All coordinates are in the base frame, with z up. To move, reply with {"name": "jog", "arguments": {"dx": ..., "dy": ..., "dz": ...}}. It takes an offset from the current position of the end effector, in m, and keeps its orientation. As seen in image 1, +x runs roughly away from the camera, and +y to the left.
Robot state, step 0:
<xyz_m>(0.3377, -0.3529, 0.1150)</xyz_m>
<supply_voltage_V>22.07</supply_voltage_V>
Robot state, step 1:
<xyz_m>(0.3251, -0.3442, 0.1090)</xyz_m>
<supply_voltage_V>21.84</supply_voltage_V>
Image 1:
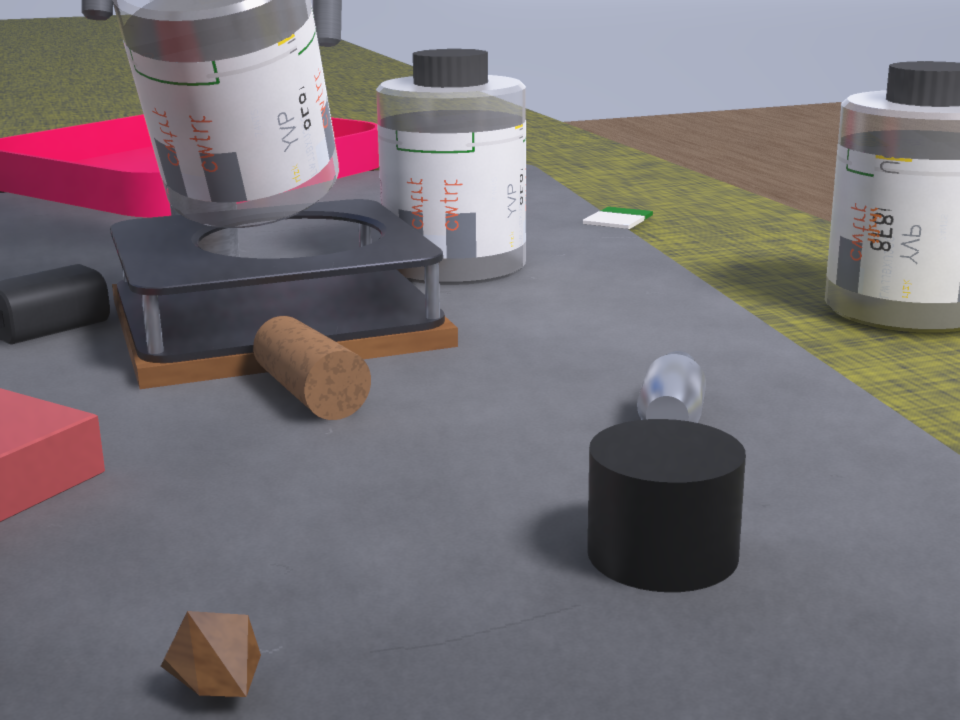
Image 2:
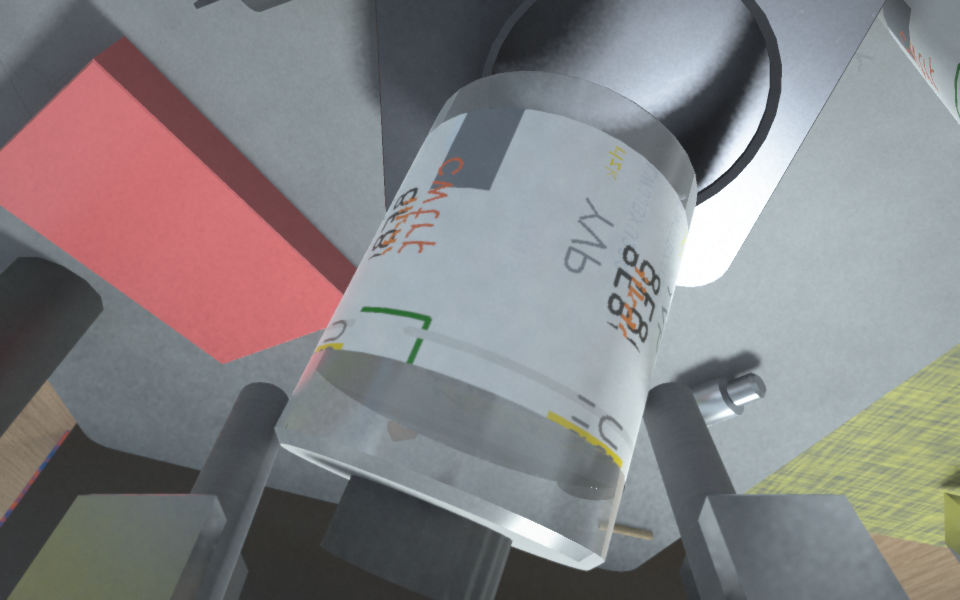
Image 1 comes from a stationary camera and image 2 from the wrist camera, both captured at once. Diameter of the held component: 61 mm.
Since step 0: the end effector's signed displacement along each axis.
(-0.0126, 0.0087, -0.0060)

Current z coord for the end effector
0.1090

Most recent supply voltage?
21.84 V

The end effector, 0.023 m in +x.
{"name": "jog", "arguments": {"dx": 0.0230, "dy": 0.0000, "dz": 0.0000}}
